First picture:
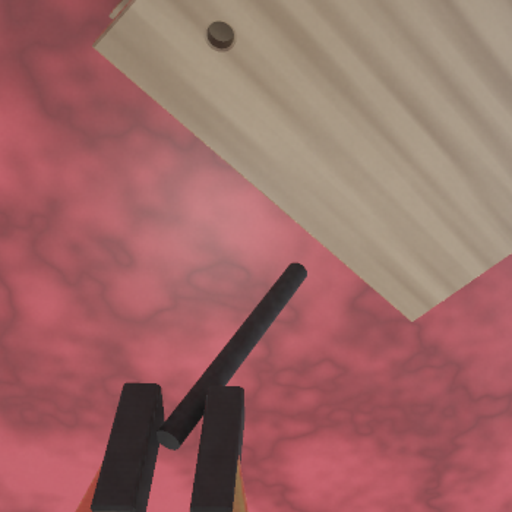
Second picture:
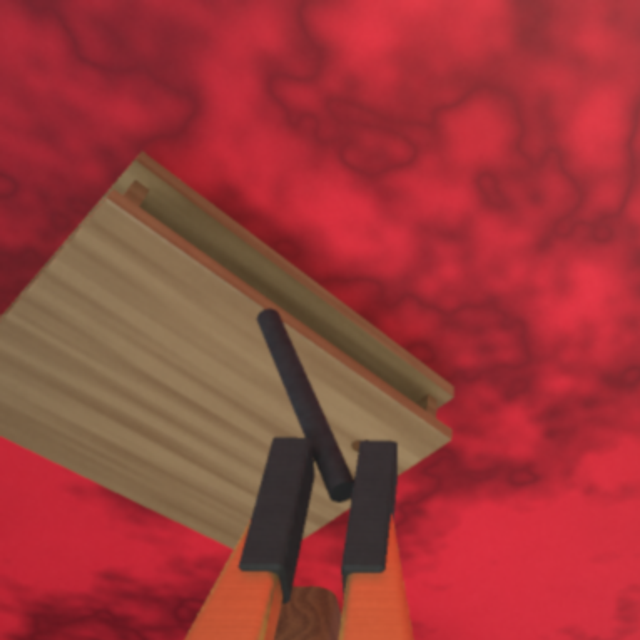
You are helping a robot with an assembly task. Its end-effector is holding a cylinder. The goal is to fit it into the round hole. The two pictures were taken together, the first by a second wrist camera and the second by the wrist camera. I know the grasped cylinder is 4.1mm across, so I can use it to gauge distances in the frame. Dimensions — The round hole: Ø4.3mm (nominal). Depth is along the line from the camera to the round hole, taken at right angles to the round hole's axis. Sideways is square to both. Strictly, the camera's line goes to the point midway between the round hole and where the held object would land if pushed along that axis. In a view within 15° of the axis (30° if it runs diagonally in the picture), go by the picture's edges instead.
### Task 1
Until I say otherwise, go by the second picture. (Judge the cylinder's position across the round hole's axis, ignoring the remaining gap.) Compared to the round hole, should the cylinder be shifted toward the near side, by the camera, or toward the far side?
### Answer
Toward the far side, 36.6 mm.

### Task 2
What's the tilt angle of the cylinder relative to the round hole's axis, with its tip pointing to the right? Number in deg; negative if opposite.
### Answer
-24

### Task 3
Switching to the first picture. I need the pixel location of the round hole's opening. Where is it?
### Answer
(220, 36)

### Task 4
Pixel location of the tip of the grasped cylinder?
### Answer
(297, 271)

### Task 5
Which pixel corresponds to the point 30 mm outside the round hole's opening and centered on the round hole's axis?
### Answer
(201, 118)

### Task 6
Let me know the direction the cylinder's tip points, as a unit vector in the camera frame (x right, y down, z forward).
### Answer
[0.35, -0.62, 0.71]

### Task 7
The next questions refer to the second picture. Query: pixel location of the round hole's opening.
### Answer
(360, 447)

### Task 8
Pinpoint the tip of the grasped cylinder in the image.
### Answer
(268, 318)

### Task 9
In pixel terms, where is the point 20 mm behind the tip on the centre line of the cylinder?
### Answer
(297, 384)

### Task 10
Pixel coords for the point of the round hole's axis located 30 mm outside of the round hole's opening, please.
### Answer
(342, 558)

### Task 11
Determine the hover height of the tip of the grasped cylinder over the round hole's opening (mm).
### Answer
6.8

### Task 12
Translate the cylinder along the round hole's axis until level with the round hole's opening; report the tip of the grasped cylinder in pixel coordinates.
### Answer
(276, 296)

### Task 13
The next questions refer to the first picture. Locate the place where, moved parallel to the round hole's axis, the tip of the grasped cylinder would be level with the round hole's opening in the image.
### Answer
(297, 250)

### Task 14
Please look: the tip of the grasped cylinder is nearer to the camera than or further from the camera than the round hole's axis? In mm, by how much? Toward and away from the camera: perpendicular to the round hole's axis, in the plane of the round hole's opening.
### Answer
40.2 mm further
